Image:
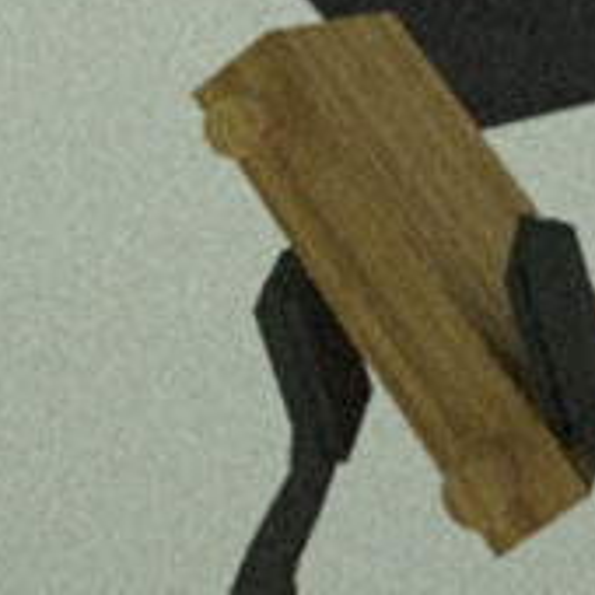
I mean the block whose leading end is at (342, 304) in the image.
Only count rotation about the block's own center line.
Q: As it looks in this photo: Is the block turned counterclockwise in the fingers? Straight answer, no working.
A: yes
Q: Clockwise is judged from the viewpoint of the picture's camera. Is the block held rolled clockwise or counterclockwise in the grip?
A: counterclockwise
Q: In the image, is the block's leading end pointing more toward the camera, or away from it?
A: toward
